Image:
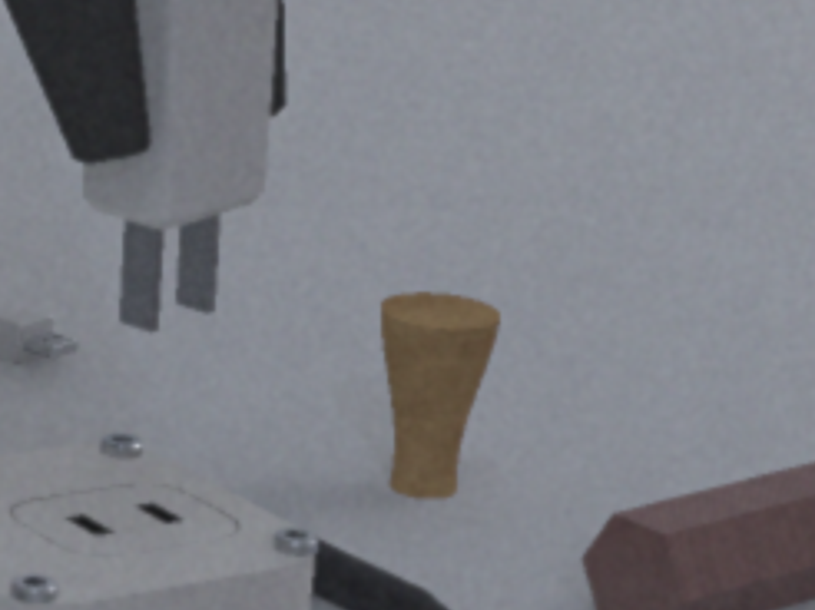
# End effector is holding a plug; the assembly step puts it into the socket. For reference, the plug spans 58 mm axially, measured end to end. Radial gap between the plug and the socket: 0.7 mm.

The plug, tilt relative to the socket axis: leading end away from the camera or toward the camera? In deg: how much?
Away, 1°
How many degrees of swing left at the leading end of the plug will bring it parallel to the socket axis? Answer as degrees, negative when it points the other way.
+1
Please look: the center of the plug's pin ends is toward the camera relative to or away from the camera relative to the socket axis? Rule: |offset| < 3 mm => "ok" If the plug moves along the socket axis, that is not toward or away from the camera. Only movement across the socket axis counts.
Toward
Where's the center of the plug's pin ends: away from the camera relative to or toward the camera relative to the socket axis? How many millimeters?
Toward, 5.6 mm
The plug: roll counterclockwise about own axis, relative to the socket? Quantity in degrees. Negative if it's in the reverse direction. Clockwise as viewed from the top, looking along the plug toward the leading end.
+15
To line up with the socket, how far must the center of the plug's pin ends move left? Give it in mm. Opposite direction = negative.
+3.9
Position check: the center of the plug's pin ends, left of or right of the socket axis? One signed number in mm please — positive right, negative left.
+3.9
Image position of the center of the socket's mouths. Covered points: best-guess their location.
[124, 519]
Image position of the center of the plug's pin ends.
[167, 318]
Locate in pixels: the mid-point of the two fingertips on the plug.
[182, 140]
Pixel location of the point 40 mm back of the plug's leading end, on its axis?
[181, 52]
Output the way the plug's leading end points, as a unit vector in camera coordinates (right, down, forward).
[-0.03, 0.95, 0.32]
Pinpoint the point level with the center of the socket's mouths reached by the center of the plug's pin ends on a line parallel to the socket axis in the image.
[149, 534]
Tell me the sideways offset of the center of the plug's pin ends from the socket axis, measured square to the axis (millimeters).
6.9 mm
